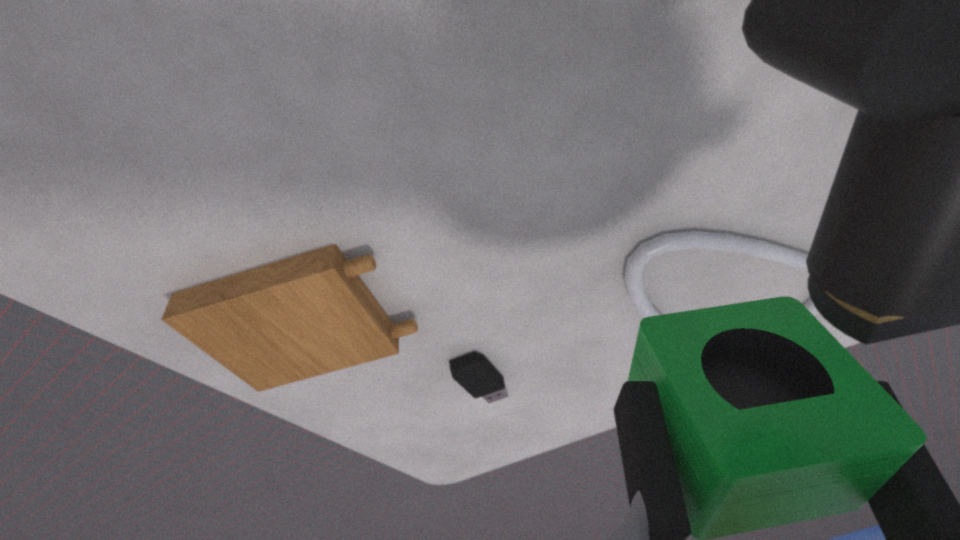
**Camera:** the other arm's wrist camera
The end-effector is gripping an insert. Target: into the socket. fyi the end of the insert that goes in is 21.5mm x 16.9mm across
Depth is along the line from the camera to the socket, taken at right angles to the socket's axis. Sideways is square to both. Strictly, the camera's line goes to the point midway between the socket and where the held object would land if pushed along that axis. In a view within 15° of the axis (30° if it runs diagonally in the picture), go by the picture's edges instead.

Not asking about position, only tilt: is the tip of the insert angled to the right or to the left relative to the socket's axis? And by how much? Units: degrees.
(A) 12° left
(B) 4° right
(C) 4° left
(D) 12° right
B
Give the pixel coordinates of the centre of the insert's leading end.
[891, 303]
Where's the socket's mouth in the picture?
[765, 372]
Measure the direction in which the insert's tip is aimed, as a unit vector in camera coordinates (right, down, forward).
[0.15, 0.76, 0.63]
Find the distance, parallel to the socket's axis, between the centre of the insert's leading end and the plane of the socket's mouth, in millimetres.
23.7 mm
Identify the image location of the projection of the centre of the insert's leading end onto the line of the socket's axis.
[813, 276]
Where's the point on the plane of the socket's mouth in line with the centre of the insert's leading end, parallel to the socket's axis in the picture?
[826, 400]
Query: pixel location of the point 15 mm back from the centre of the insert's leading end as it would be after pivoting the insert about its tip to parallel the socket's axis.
[949, 216]
